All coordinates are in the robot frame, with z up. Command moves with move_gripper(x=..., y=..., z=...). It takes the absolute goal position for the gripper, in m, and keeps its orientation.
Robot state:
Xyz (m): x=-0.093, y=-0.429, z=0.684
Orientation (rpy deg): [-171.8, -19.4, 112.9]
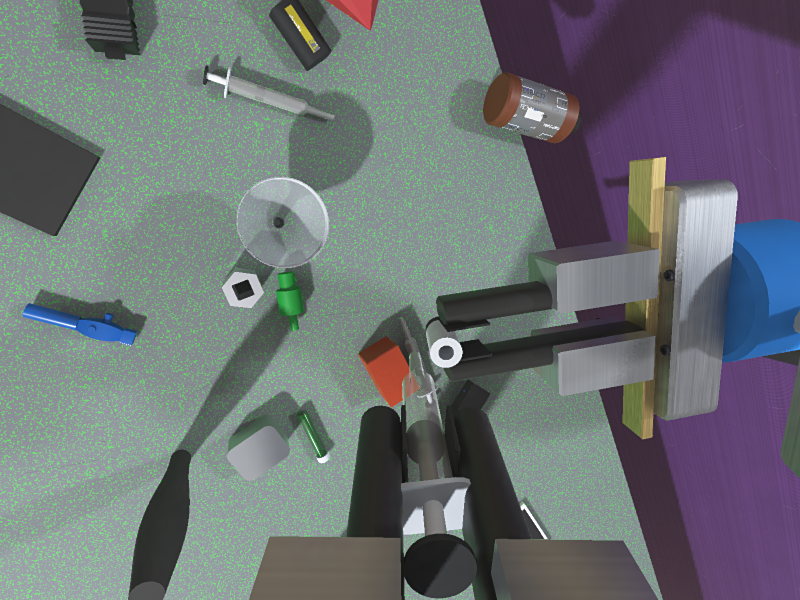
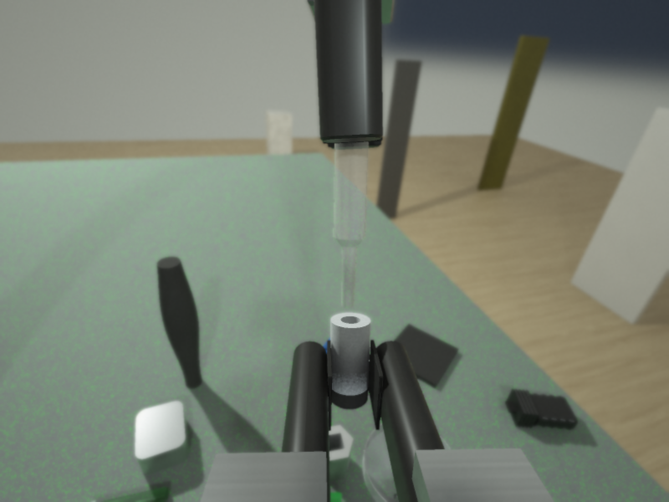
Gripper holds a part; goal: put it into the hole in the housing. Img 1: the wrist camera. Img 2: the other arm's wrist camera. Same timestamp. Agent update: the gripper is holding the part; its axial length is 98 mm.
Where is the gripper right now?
x=-0.093, y=-0.429, z=0.684
